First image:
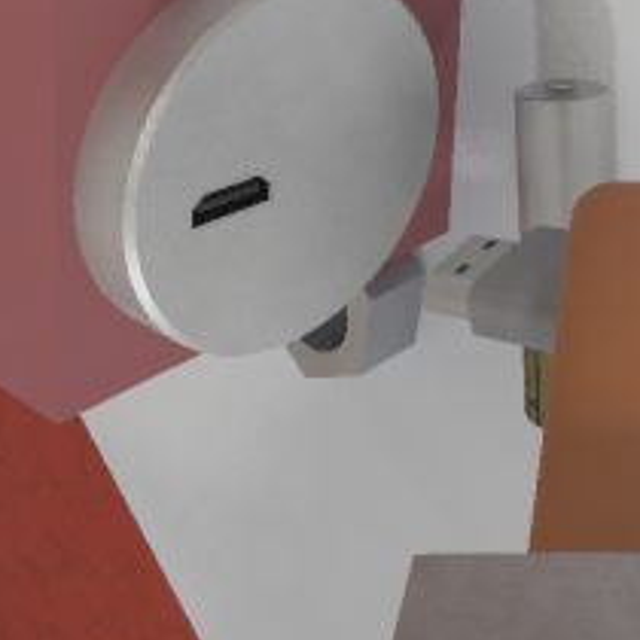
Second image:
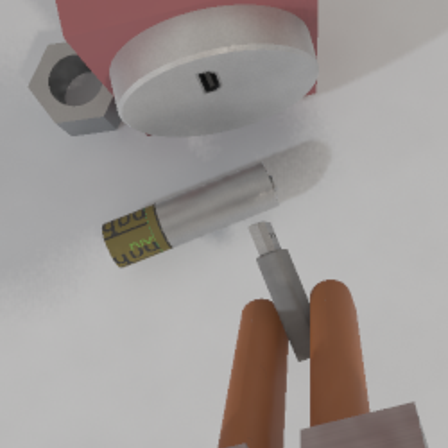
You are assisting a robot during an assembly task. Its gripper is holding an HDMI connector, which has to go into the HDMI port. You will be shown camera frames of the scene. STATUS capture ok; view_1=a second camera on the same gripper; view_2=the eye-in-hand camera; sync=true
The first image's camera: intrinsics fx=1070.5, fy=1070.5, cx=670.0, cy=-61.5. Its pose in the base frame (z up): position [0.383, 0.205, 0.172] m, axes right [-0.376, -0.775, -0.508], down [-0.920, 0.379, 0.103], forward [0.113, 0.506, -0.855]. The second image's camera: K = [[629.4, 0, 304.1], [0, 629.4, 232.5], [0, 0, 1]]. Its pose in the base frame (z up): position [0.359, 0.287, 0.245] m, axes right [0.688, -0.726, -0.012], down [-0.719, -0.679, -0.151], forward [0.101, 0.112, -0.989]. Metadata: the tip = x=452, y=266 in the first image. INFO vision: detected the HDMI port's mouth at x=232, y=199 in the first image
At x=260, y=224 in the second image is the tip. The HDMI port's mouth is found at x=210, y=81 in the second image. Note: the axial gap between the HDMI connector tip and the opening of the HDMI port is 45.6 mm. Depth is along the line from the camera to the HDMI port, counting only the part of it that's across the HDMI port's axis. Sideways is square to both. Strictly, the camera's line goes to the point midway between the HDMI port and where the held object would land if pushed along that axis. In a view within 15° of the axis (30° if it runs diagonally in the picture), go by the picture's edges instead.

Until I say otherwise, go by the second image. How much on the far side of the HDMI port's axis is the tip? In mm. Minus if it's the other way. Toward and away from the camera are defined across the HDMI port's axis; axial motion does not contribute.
-0.2
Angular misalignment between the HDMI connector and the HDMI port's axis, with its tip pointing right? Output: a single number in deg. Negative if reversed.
-8
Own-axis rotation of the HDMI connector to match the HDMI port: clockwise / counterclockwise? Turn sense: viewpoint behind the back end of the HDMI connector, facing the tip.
Clockwise
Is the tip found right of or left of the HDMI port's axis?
Right
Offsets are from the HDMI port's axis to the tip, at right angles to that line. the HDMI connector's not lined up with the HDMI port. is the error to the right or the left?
to the right
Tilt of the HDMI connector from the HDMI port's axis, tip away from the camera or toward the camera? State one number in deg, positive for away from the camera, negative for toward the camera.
-4
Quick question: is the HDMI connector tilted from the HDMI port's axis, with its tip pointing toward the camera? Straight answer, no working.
Yes
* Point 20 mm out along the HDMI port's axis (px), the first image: x=320, y=237
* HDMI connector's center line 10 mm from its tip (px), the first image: x=513, y=278
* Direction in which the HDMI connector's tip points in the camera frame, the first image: [-0.90, -0.02, 0.44]
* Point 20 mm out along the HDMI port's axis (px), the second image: x=225, y=144
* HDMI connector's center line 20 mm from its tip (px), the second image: x=286, y=288
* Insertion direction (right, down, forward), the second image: [-0.25, -0.96, 0.15]
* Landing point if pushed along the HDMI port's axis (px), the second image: x=222, y=78
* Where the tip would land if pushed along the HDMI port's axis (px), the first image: x=232, y=176
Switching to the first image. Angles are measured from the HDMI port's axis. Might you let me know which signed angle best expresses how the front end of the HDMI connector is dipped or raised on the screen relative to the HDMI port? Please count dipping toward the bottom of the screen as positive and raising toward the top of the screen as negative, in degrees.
+9°
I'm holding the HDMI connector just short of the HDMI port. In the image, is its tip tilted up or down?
Down
